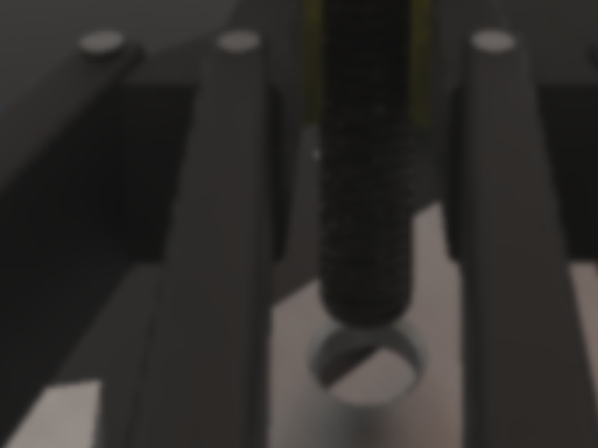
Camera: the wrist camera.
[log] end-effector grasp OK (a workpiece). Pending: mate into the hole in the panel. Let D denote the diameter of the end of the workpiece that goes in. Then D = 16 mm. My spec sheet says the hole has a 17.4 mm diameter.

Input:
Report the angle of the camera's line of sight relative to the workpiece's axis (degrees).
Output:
50°

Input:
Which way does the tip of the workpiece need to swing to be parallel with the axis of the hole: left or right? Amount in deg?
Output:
0°

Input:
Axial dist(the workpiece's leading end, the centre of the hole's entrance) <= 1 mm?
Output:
No

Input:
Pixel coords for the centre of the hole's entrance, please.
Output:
(367, 353)

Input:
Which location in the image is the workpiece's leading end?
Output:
(366, 296)

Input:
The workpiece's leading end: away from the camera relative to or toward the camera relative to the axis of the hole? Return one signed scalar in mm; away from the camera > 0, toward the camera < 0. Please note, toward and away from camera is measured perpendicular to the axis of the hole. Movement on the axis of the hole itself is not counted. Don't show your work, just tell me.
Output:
1.0

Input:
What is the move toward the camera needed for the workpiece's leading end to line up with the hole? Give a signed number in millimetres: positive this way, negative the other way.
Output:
1.0

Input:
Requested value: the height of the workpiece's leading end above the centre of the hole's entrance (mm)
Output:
10.0 mm

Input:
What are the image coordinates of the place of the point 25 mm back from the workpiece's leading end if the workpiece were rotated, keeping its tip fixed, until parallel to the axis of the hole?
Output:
(366, 160)

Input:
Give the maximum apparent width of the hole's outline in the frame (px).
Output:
104 px

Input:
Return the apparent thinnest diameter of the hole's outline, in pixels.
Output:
82 px

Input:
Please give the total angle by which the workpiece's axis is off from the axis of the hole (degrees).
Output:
0°
